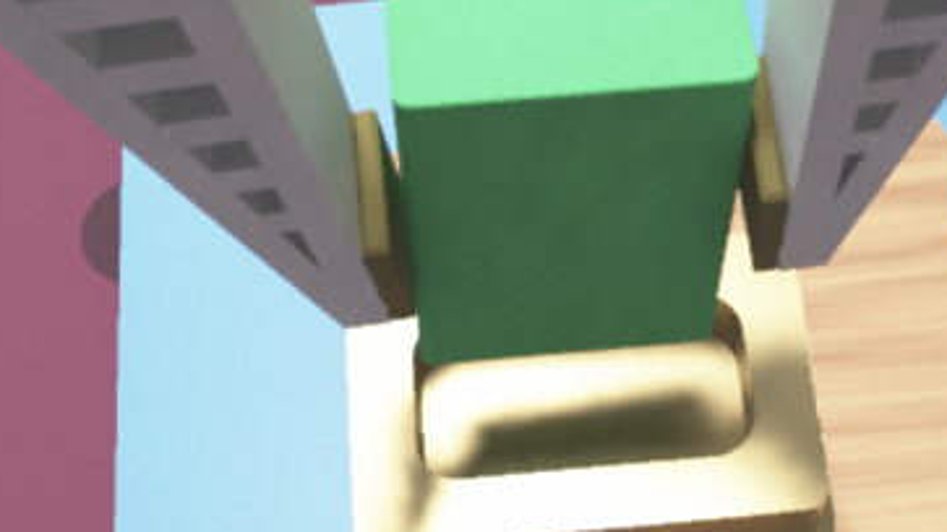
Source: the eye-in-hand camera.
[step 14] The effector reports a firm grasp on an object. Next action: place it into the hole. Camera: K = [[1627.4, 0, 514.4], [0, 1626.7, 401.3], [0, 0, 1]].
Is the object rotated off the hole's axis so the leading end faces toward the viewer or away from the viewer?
toward

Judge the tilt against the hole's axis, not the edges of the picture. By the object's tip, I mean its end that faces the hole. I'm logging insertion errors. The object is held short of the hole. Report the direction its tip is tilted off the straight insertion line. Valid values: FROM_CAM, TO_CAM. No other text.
TO_CAM

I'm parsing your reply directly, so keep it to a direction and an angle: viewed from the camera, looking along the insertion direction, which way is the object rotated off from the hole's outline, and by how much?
counterclockwise 2°

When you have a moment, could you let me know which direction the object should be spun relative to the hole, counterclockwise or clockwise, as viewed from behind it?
Clockwise

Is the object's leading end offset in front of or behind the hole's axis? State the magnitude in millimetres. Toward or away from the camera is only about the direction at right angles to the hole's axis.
behind, 4.1 mm

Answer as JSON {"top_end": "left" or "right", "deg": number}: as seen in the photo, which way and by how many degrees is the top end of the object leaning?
{"top_end": "right", "deg": 4}

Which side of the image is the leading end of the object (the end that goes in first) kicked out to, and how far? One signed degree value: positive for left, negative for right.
4°
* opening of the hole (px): (580, 384)

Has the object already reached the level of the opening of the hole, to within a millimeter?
no
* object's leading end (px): (561, 302)
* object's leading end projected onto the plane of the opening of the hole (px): (565, 350)
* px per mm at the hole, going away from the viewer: 8.7
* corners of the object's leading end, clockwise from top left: (412, 264), (695, 240), (714, 341), (420, 367)
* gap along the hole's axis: 12.1 mm
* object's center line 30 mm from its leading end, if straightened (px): (548, 148)
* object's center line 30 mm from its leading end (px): (567, 105)
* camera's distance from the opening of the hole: 17.4 cm
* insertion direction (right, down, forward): [0.06, 0.37, 0.93]
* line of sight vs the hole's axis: 22 degrees
